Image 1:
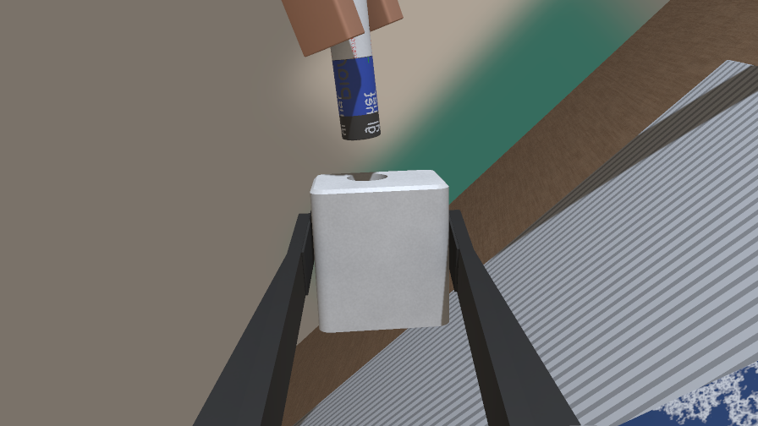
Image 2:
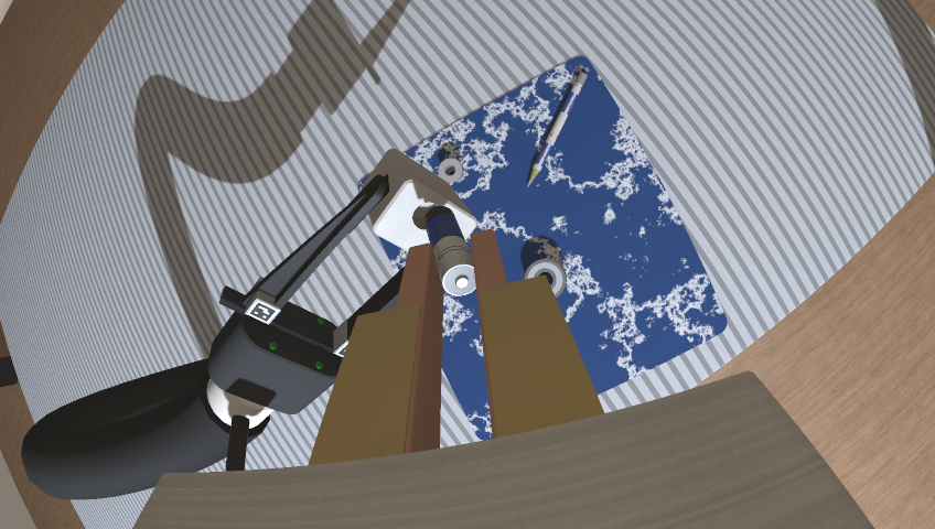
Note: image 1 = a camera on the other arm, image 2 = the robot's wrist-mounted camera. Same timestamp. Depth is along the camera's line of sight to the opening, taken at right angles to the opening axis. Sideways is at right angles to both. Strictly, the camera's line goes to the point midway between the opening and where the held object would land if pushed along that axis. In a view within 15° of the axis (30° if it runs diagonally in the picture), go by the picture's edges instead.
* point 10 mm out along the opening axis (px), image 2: (432, 225)
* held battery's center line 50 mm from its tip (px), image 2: (461, 281)
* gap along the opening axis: 14.2 mm
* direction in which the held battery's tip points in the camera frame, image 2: [-0.21, -0.53, 0.82]
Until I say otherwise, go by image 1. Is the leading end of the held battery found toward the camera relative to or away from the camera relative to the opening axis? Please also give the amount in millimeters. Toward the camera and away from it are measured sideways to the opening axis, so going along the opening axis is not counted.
away, 5.0 mm
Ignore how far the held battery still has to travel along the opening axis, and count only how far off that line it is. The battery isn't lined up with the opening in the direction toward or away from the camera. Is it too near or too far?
Too far
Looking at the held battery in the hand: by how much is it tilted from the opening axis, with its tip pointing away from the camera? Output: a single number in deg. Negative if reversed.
+4
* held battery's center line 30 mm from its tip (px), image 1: (351, 52)
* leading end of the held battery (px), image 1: (361, 136)
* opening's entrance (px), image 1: (367, 177)
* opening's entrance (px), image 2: (427, 216)
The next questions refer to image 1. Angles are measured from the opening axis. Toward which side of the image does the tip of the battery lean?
Right
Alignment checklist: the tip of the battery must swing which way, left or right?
left
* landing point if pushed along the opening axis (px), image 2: (431, 206)
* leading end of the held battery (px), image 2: (439, 219)
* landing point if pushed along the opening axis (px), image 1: (363, 174)
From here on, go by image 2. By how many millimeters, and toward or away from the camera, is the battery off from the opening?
3.3 mm toward the camera.
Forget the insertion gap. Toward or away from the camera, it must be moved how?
Away from the camera
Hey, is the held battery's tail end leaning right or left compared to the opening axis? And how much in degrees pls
left, 6 degrees
